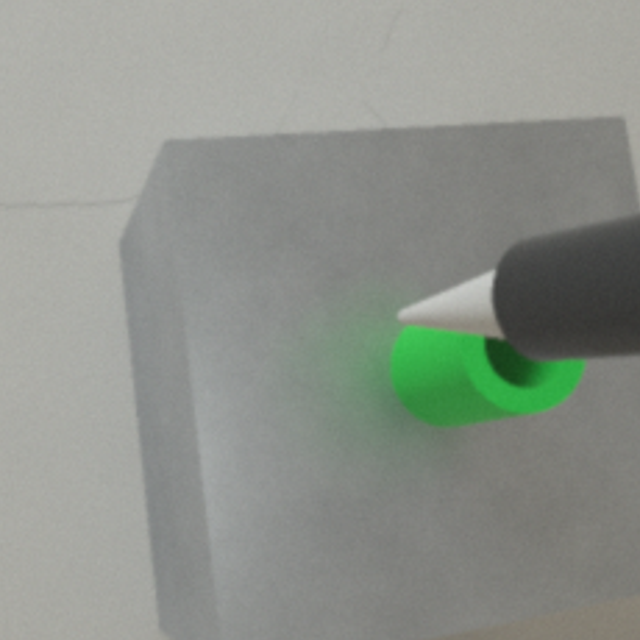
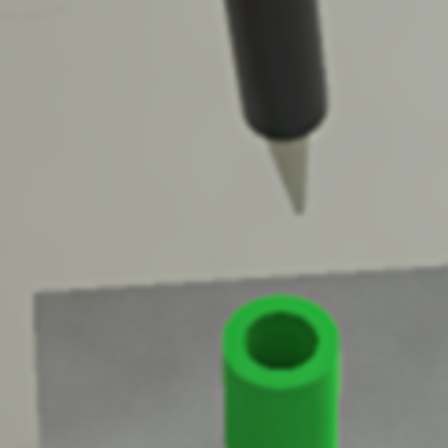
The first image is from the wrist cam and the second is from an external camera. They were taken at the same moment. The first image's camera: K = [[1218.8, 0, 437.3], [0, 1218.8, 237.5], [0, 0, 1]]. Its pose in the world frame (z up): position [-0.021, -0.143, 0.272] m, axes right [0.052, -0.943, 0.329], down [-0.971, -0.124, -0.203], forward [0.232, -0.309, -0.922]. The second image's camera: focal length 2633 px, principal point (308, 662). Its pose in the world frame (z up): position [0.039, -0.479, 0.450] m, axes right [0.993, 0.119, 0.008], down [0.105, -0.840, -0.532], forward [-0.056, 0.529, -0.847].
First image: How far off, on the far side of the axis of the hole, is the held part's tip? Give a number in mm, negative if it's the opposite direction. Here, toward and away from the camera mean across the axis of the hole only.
-18
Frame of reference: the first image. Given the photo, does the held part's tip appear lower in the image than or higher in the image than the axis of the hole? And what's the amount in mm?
9 mm higher
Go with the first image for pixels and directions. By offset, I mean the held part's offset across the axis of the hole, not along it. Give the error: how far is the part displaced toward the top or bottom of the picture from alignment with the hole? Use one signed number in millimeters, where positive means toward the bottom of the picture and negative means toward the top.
-9 mm
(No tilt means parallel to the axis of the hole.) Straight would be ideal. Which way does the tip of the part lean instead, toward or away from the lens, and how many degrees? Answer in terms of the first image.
Toward the lens, 9°
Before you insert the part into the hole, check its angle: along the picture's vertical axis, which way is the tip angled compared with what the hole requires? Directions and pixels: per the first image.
Up
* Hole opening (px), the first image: (524, 344)
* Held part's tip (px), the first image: (404, 317)
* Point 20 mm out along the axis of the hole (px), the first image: (587, 325)
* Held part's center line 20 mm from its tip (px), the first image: (488, 305)
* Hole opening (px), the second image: (281, 340)
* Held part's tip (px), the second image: (299, 210)
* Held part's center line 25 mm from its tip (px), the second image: (287, 125)
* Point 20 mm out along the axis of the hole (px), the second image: (280, 258)
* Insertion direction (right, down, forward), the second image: [-0.01, 0.53, 0.85]
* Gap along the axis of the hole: 9 mm
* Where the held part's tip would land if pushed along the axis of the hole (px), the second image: (299, 245)
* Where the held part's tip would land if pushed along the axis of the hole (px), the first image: (385, 326)
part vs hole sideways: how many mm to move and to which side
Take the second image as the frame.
3 mm, left
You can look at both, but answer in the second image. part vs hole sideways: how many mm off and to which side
3 mm, right
